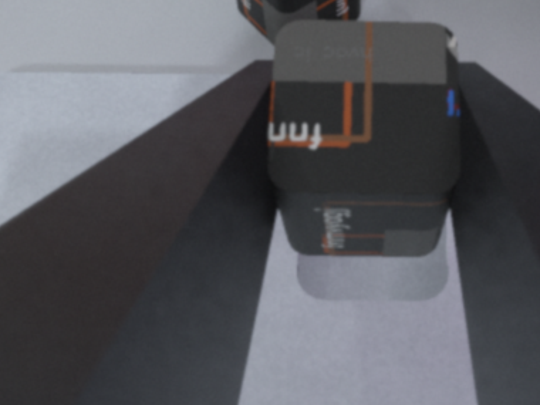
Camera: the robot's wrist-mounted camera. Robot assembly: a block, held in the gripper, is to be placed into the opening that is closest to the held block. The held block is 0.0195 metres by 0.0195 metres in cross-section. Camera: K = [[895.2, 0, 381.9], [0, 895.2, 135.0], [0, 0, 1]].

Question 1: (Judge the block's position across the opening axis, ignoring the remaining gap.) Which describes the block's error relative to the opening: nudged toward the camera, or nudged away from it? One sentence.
It's nudged toward the camera.
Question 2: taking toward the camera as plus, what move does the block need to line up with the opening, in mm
-5.4 mm
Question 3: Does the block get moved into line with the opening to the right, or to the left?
right
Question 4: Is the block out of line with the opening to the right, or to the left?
left
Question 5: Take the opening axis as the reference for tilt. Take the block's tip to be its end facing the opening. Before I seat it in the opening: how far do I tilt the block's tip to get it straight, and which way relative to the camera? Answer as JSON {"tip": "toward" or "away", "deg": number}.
{"tip": "toward", "deg": 13}
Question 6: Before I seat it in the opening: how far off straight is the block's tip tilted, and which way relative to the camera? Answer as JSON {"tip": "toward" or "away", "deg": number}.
{"tip": "away", "deg": 13}
